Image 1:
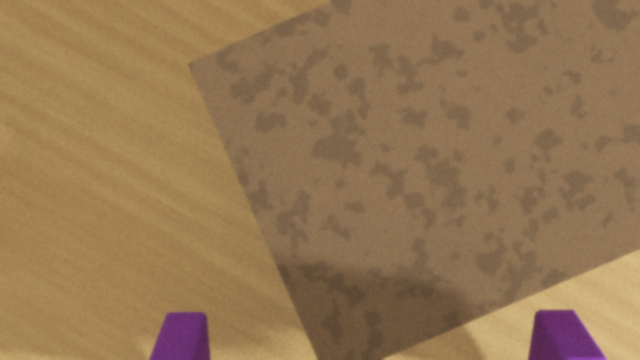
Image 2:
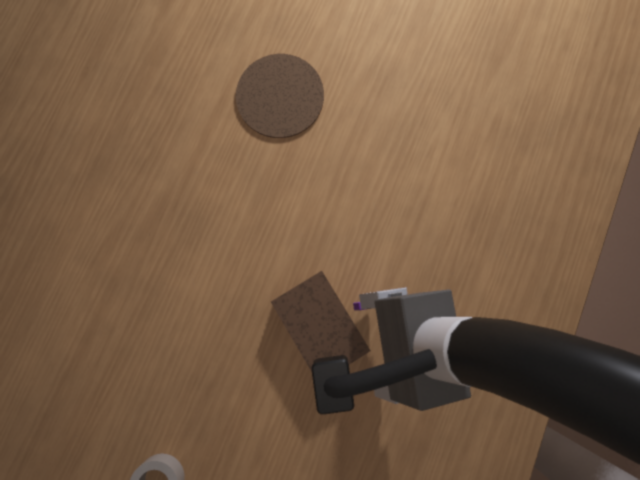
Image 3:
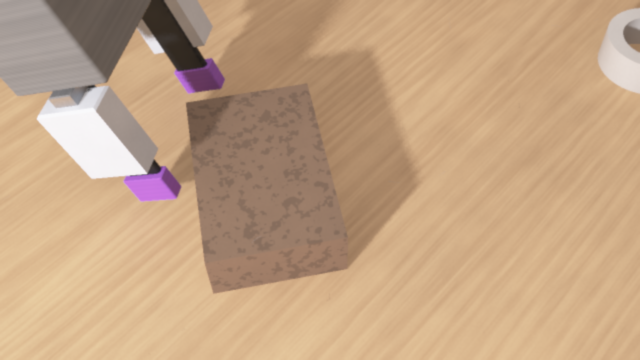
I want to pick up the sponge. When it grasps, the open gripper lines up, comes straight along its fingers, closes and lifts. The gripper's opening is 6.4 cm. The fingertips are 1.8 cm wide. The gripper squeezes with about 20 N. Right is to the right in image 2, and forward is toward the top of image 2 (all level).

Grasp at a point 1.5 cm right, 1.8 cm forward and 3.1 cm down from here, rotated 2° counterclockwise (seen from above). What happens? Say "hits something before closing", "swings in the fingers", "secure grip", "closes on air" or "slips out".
hits something before closing
